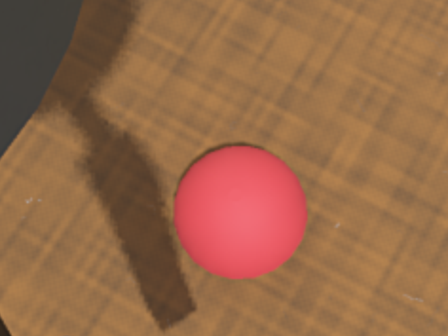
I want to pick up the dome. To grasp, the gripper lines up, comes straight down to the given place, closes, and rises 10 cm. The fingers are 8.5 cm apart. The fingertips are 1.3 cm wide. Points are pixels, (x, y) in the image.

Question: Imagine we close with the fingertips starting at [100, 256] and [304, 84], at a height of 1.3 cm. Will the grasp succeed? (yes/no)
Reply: no
